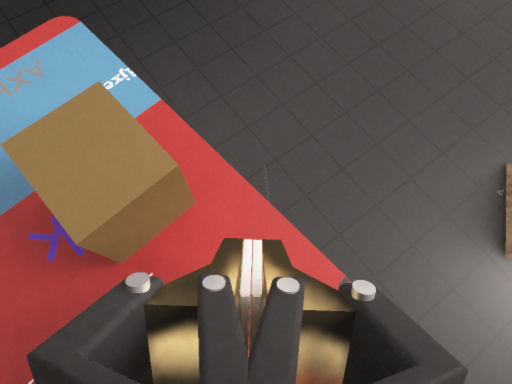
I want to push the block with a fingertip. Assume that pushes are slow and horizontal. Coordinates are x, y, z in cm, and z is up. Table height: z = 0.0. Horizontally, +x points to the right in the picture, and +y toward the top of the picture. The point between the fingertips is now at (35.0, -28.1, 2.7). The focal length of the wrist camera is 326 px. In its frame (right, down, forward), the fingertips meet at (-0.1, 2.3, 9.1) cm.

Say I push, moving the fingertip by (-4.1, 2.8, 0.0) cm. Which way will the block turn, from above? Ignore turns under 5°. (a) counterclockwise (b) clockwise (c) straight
c
